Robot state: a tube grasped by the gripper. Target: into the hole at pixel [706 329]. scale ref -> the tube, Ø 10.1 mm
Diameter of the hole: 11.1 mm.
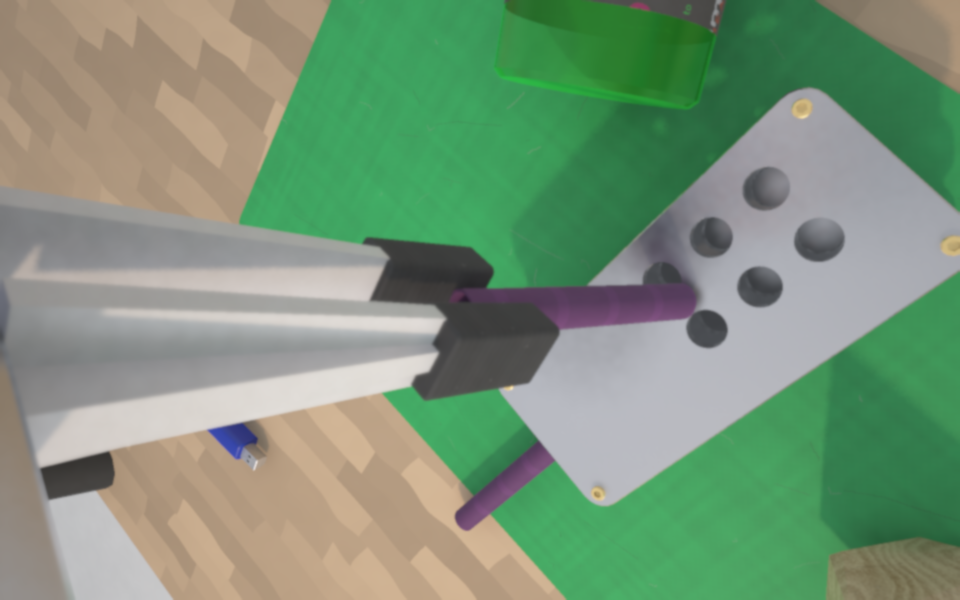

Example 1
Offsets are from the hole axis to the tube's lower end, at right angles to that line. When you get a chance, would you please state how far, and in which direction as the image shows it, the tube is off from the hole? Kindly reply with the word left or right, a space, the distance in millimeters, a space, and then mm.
left 7 mm
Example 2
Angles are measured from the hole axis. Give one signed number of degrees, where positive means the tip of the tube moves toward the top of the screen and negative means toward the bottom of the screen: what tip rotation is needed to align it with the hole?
6
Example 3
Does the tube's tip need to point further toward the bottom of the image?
No
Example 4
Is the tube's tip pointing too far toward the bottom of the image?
Yes
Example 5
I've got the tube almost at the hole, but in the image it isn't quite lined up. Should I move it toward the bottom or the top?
bottom
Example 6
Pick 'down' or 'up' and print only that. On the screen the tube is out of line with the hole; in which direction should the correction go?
down
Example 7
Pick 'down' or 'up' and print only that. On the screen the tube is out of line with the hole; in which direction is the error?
up
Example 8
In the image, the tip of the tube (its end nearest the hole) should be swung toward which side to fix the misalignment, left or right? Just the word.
left
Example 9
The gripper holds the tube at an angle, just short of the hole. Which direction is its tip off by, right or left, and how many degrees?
Right, 23 degrees
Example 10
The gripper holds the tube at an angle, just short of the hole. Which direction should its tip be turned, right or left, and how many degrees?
Left, 23 degrees
